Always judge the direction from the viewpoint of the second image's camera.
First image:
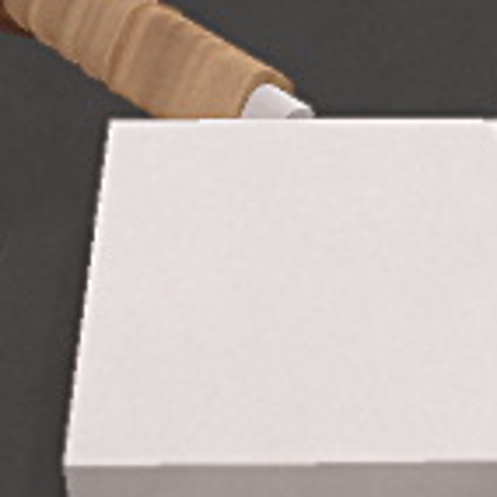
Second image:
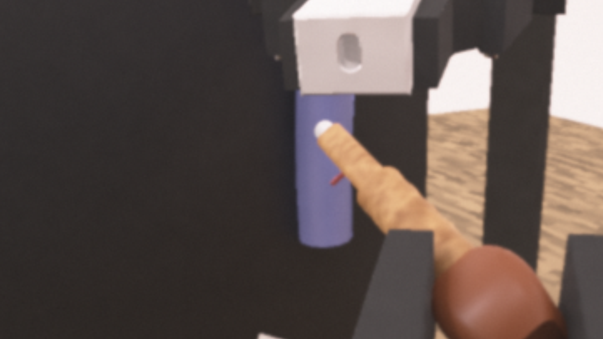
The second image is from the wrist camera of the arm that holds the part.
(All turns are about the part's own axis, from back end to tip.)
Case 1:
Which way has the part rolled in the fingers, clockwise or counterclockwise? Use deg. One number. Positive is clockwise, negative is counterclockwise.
-29.7
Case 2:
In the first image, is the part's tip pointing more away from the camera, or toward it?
toward
